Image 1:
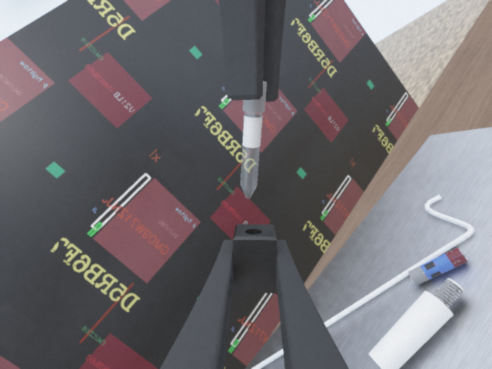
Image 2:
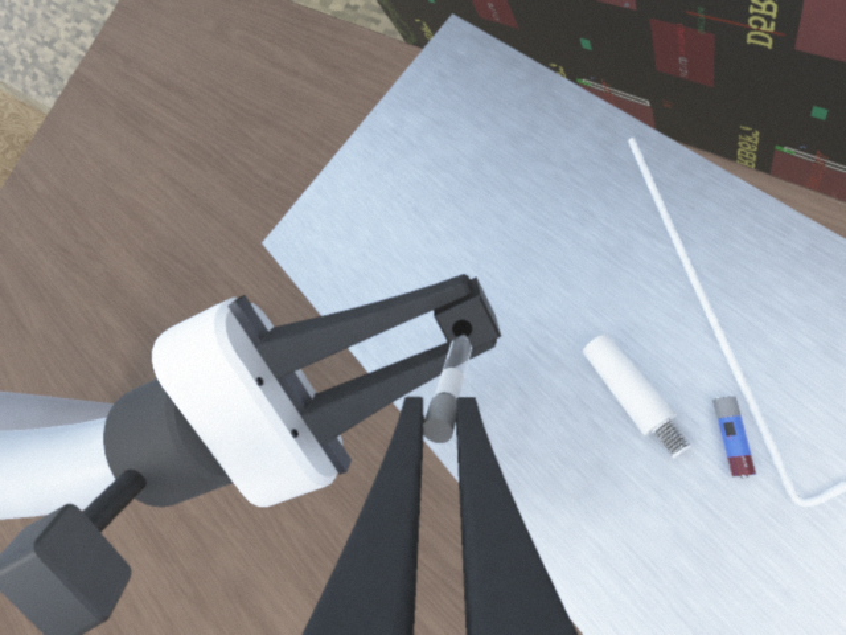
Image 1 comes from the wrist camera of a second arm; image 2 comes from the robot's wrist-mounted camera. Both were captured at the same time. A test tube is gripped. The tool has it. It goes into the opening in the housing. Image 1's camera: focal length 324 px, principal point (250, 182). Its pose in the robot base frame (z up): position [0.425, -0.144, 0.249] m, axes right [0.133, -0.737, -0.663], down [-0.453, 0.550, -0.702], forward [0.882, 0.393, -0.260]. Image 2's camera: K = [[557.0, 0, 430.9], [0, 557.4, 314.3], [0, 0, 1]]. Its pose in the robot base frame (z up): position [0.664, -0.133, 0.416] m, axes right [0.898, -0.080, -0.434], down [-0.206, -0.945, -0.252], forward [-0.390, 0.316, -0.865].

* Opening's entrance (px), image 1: (253, 231)
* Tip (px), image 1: (247, 197)
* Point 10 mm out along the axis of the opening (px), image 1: (253, 214)
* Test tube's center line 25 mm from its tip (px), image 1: (250, 155)
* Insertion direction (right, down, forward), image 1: [0.00, 0.98, 0.18]
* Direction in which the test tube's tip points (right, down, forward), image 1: [-0.06, 0.91, 0.41]
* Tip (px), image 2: (464, 337)
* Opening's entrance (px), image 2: (462, 329)
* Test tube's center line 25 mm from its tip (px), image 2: (454, 369)
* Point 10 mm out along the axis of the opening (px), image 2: (463, 337)
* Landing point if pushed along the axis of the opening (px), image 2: (462, 321)
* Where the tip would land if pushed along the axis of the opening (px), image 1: (247, 230)
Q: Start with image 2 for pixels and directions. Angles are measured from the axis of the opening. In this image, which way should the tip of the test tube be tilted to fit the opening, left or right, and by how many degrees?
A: Left, 12 degrees
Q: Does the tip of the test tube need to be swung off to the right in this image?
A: No.
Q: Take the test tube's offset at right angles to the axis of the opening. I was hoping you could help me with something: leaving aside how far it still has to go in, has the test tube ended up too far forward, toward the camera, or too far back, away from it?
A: forward
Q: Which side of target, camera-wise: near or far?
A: Near.
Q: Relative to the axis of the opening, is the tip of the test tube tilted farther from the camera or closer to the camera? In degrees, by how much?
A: 9 degrees closer
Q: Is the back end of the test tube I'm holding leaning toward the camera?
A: No.
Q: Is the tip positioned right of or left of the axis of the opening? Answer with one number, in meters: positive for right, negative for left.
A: 0.0004
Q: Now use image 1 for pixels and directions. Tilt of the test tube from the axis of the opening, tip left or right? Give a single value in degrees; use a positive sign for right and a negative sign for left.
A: -4
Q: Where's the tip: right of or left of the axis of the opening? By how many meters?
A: 0.0032 m left
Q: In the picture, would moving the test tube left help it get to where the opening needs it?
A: No
